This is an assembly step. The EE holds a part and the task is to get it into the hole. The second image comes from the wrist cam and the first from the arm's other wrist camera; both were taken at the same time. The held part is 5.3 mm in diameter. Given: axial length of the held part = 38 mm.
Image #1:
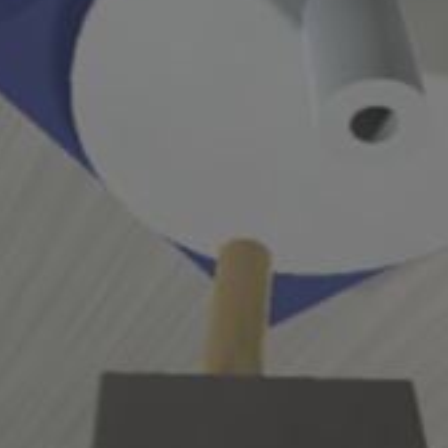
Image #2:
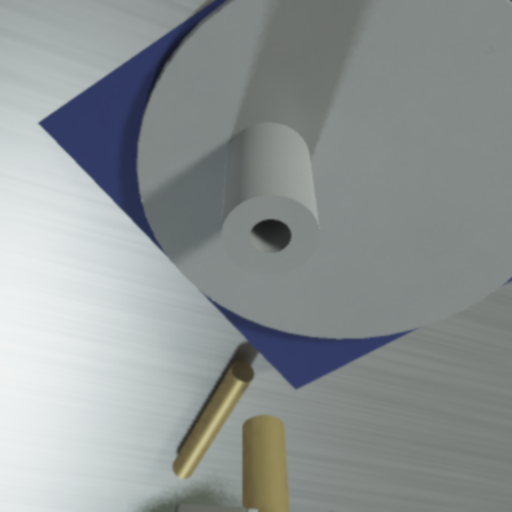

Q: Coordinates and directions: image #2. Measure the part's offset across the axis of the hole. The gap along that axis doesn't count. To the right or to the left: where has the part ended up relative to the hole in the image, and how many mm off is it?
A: To the left, 2 mm
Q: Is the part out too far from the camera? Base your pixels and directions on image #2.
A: Yes
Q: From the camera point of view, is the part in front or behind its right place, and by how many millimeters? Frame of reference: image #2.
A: Behind, 15 mm
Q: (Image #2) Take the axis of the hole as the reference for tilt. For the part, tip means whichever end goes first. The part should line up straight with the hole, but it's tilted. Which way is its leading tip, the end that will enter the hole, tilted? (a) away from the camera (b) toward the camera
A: b
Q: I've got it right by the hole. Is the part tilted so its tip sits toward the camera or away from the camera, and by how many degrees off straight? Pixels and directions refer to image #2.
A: Tip toward the camera, 7°
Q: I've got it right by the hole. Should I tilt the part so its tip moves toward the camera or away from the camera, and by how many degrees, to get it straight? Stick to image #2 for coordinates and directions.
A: Tip away from the camera, 7°
